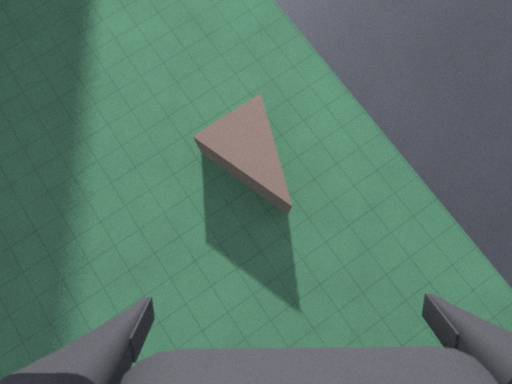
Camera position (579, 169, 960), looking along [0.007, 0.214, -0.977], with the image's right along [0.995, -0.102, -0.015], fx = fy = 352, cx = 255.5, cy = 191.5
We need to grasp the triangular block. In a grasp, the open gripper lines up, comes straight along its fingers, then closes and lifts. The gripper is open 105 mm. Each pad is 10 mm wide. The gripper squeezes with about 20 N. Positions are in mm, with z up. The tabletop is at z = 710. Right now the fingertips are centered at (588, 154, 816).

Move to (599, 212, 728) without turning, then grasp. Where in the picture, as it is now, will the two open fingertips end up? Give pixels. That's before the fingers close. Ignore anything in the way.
(206, 202) and (362, 200)

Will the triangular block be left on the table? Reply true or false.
false

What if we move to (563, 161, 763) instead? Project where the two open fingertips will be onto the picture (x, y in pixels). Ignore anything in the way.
(137, 288) and (331, 285)

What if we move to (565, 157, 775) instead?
(133, 297) and (341, 295)

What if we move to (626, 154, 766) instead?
(254, 289) and (452, 287)

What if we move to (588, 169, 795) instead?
(166, 268) and (395, 265)
